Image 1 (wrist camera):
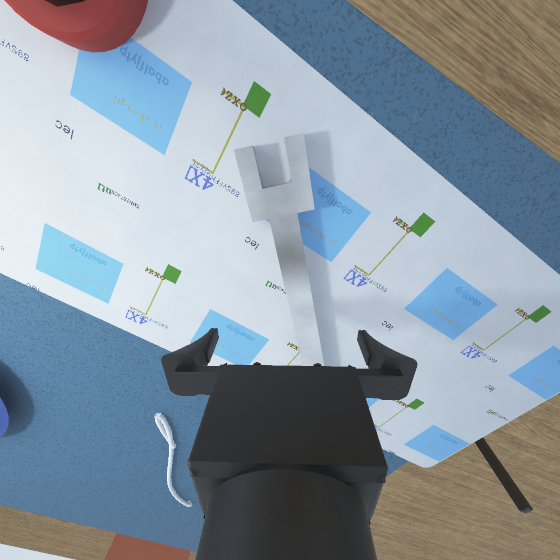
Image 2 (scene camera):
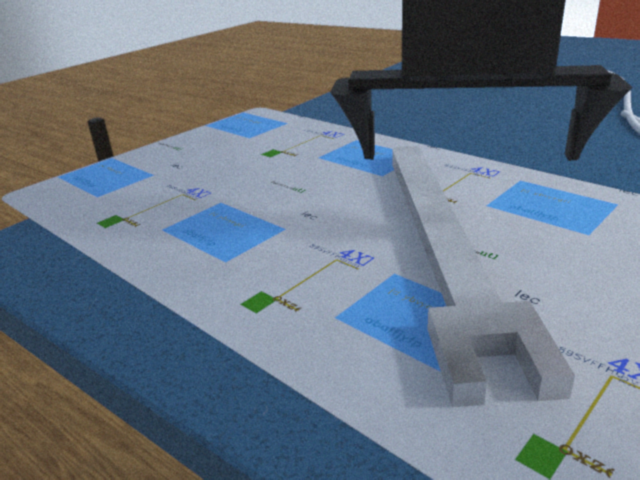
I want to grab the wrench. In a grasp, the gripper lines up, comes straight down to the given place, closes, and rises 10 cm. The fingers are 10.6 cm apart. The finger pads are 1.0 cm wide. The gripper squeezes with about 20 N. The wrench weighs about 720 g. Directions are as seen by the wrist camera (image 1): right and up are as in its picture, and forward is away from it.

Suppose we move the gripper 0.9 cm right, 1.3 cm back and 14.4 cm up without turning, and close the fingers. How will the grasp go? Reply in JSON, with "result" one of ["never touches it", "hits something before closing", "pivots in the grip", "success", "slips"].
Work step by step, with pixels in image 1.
Open fingertips: [226, 135] and [376, 133]
Their height above the table: 0.5 cm
Way in: clear.
The fingers overlap it by 0.8 cm from their tips.
Width at the pads: 1.4 cm
Once gripped, the pads press on it about 5° from head-on.
Weight: about 720 g
Center of mass: [298, 289], 12.3 cm horizontally from the middle of where it's gripped
That's more twist than the pads can resist.
Answer: {"result": "pivots in the grip"}
